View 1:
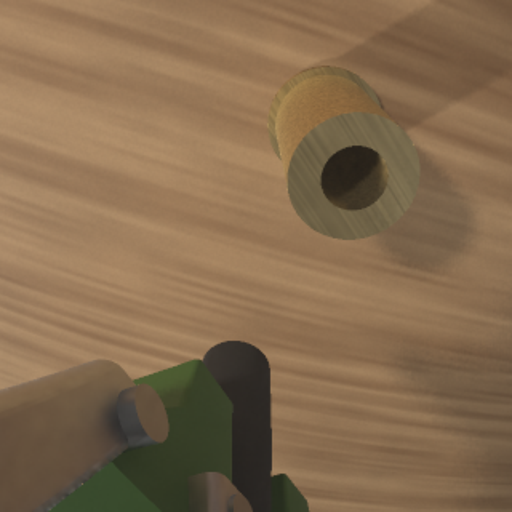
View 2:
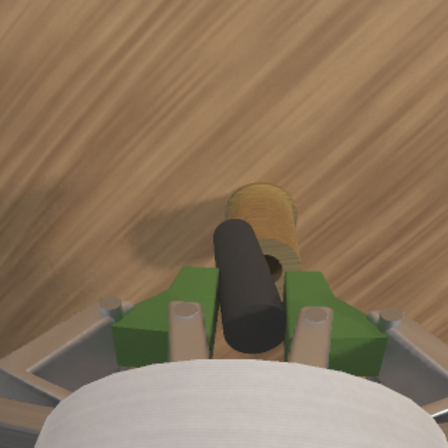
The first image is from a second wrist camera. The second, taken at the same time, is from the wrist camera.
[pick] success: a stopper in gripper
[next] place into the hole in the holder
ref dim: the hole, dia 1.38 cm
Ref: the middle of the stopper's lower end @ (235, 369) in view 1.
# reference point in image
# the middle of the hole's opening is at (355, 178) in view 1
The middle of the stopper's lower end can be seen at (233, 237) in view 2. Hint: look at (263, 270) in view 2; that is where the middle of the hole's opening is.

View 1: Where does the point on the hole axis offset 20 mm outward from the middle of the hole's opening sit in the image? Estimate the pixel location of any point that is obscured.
(377, 221)

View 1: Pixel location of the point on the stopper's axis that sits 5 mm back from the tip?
(232, 386)

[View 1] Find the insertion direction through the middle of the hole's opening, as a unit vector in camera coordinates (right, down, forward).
[0.00, -0.27, 0.96]

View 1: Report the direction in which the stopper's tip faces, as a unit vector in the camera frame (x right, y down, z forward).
[0.08, -0.14, 0.99]

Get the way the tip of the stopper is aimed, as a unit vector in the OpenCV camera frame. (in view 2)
[-0.15, -0.32, 0.93]

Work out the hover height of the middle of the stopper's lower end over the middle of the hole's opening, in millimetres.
29.8 mm

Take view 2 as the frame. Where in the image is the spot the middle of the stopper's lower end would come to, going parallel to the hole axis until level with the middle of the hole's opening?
(236, 191)

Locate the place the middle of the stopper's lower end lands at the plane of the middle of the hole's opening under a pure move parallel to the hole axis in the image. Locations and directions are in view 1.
(237, 279)

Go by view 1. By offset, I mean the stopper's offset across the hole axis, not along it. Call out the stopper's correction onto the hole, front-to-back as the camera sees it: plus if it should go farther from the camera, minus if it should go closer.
-17.3 mm

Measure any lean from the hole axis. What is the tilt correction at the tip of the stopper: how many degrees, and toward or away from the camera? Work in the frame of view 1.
8° toward the camera

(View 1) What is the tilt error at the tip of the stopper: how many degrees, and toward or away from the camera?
8° away from the camera
